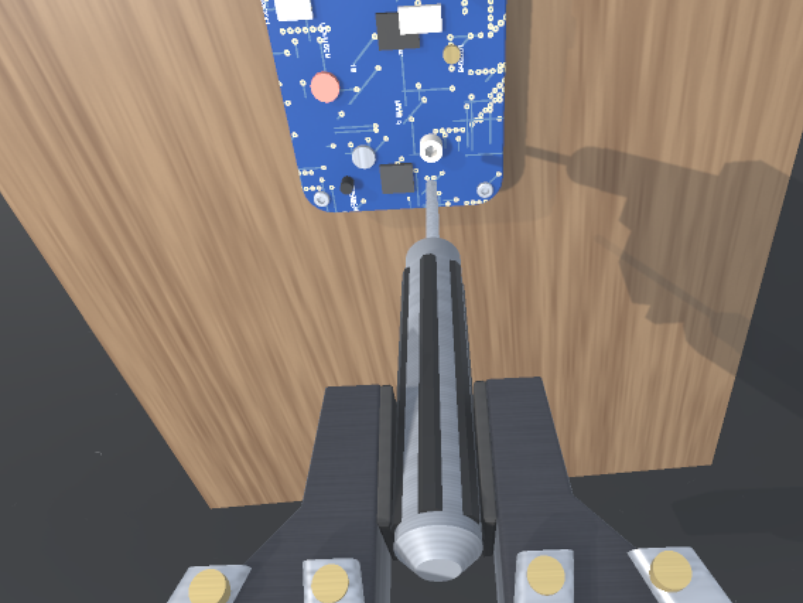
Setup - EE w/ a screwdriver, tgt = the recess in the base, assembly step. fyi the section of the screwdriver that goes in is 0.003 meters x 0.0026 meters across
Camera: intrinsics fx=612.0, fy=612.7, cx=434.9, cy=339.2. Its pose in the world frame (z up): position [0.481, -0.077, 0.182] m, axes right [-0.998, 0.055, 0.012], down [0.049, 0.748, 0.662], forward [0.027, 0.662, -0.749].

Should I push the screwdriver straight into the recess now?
Yes. It's lined up and straight, so slide it straight in.
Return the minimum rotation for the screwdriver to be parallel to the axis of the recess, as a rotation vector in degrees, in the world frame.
[0, 0, 0]
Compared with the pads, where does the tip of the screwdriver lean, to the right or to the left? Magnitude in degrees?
0 degrees
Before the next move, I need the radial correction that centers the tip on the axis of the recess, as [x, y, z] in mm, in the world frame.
[0.0, 0.0, 0.0]
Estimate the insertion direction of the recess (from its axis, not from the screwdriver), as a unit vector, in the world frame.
[0.00, 0.00, -1.00]
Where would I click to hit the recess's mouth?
(431, 151)
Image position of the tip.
(431, 184)
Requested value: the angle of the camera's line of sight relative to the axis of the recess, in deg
24 degrees
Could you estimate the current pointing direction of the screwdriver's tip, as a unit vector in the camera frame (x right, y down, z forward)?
[-0.01, -0.66, 0.75]
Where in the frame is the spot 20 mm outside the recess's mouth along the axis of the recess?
(431, 185)
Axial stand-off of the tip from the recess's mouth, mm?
20 mm
